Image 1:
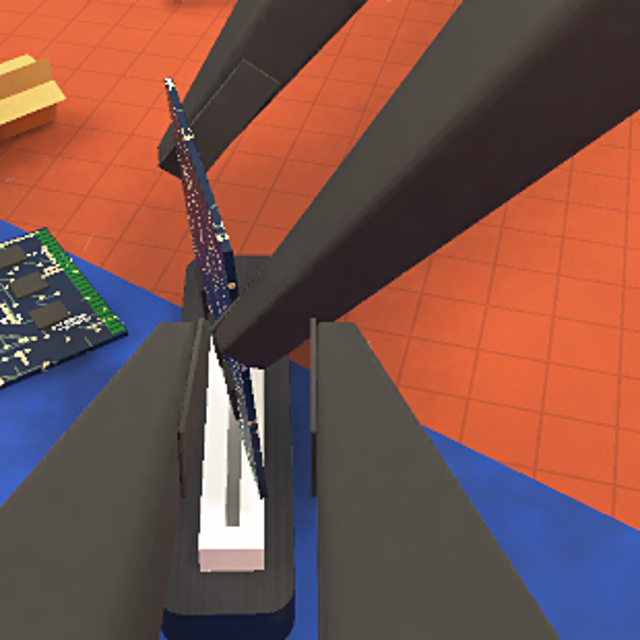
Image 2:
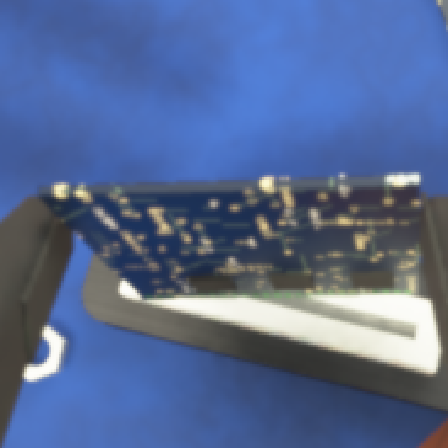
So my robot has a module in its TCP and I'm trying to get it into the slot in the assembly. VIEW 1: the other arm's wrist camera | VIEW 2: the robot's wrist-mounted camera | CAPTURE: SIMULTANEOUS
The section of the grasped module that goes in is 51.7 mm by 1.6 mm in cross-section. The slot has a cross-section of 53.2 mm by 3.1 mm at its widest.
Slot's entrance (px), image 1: (235, 423)
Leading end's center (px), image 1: (233, 398)
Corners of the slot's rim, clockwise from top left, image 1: (230, 336), (244, 336), (239, 527), (224, 527)
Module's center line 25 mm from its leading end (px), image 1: (220, 314)
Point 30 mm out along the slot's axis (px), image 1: (230, 317)
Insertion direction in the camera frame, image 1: [-0.01, 0.84, 0.55]
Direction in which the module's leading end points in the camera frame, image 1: [0.06, 0.79, 0.61]
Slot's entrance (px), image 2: (281, 298)
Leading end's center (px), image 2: (279, 293)
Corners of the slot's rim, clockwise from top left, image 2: (152, 258), (419, 324), (415, 340), (148, 274)
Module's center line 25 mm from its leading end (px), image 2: (262, 259)
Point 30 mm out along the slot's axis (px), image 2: (270, 275)
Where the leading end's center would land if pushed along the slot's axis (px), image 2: (281, 298)
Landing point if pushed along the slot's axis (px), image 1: (234, 423)
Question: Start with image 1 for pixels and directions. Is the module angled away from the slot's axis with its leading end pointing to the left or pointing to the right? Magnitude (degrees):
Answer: 5° right
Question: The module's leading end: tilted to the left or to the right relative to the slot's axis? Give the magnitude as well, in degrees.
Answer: 5° right
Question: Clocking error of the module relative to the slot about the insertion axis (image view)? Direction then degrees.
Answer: CCW 14 deg
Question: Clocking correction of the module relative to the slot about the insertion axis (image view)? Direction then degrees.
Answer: CW 14 deg
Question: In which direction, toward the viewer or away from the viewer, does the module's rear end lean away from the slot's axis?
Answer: Toward
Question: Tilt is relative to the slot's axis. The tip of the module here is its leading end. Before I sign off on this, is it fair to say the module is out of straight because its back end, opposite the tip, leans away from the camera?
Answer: No
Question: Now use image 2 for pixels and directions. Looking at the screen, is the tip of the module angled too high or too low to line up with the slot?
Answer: Too low
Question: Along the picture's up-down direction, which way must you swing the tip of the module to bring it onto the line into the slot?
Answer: Upward
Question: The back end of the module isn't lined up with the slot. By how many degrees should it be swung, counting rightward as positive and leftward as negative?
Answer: +3°
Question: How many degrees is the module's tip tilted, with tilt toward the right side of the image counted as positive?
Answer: 3°
